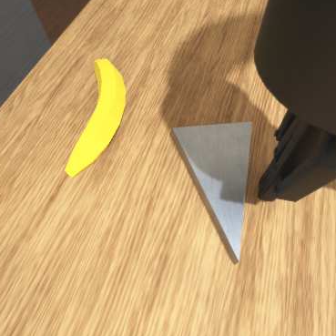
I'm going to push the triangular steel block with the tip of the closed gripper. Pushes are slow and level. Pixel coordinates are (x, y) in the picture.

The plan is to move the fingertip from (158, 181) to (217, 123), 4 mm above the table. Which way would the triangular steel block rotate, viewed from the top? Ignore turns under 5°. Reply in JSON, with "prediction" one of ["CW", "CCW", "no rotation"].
{"prediction": "CW"}
